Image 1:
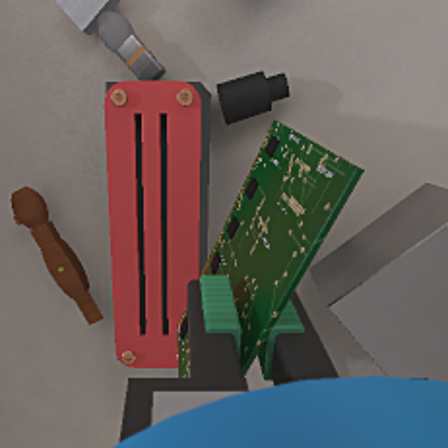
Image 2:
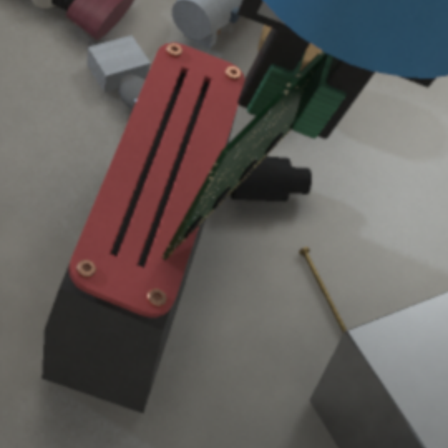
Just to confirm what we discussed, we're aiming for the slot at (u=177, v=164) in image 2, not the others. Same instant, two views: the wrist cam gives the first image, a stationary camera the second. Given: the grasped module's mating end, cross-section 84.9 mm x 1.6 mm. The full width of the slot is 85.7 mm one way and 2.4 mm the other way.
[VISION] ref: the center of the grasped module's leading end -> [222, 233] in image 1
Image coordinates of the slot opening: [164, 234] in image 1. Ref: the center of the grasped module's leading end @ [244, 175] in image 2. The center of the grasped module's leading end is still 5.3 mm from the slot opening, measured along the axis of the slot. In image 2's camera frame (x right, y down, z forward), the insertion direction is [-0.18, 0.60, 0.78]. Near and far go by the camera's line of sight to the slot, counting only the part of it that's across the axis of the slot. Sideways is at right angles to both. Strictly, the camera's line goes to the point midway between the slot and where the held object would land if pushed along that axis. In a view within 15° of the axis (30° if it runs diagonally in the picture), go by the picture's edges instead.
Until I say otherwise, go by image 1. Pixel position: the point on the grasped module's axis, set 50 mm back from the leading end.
[243, 305]
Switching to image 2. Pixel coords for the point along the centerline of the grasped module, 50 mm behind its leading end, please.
[296, 93]
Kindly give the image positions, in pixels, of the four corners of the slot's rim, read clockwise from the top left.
[204, 78], [211, 80], [145, 264], [138, 261]
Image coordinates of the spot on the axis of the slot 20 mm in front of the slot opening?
[194, 127]
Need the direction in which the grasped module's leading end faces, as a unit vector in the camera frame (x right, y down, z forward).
[-0.14, 0.49, 0.86]
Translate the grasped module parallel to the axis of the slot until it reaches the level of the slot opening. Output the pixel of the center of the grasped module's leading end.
[239, 184]
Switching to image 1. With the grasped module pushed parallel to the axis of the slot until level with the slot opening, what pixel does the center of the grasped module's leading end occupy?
[221, 229]
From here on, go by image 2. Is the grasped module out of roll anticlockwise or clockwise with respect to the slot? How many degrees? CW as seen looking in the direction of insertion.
Clockwise, 22°
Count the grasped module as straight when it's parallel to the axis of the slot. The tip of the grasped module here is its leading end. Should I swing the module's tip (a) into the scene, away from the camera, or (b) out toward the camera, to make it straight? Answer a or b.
b
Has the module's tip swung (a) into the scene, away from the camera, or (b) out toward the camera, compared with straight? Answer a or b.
a
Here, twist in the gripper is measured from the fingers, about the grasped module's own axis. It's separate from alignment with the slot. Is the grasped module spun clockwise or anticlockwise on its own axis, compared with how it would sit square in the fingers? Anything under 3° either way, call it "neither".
Clockwise
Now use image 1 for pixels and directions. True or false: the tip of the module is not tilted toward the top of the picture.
False
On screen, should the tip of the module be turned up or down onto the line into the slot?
down
